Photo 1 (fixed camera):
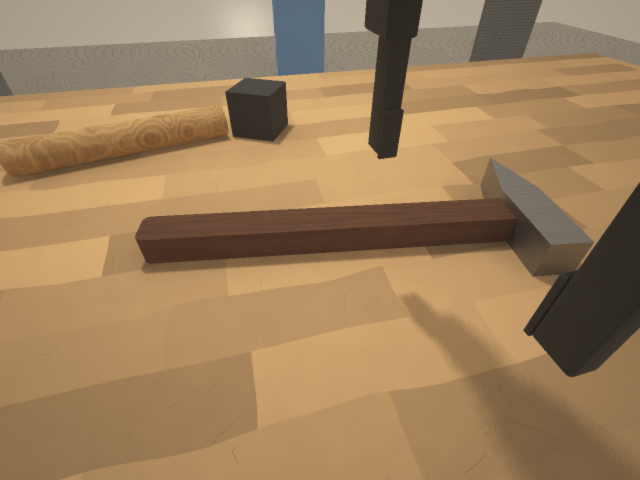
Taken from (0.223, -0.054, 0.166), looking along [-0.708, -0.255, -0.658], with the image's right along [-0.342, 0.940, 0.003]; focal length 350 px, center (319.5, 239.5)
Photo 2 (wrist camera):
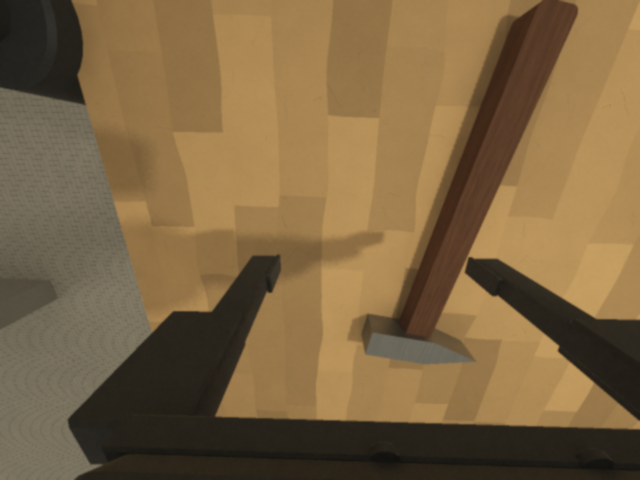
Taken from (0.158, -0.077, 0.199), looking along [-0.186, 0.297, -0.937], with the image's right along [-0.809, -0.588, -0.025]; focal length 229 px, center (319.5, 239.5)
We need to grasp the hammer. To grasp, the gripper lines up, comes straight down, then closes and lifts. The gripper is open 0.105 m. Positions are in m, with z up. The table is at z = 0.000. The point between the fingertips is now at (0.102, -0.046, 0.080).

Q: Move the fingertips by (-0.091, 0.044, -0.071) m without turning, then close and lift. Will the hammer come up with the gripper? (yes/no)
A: yes

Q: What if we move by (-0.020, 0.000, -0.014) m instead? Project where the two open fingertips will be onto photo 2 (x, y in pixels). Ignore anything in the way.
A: (310, 269) and (474, 271)

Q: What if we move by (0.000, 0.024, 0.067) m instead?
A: (205, 403) and (527, 412)

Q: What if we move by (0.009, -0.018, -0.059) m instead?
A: (296, 206) and (432, 207)

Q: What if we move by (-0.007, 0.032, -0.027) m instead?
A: (271, 282) and (416, 285)

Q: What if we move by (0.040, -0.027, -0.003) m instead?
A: (245, 181) and (449, 182)

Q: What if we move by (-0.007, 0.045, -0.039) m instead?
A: (266, 286) and (399, 288)
